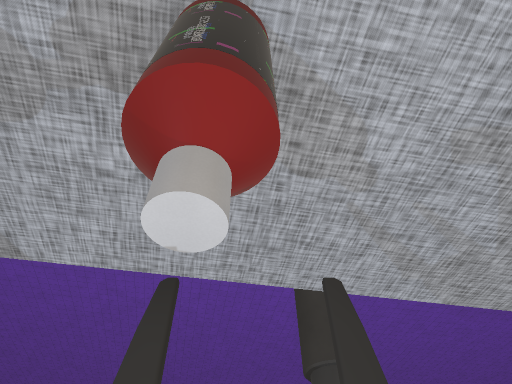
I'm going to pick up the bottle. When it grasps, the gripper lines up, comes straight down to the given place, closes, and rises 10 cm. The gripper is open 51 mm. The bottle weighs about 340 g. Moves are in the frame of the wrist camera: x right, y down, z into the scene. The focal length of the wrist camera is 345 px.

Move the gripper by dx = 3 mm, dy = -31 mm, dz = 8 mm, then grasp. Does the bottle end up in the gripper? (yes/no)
no

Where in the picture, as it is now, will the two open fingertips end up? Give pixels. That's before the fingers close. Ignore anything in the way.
(191, 192) and (325, 192)

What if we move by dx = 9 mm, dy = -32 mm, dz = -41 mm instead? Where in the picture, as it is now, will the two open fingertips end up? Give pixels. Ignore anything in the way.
(180, 189) and (396, 189)

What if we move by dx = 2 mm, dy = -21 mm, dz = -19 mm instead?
(172, 226) and (342, 226)

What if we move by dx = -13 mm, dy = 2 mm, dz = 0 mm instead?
(143, 285) and (286, 285)

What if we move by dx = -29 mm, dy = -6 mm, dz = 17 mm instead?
(115, 255) and (241, 255)

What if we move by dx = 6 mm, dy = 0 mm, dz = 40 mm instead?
(211, 259) and (319, 258)

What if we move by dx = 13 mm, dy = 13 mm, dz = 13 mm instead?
(220, 306) and (349, 305)

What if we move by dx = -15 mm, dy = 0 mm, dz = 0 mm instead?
(135, 279) and (279, 279)
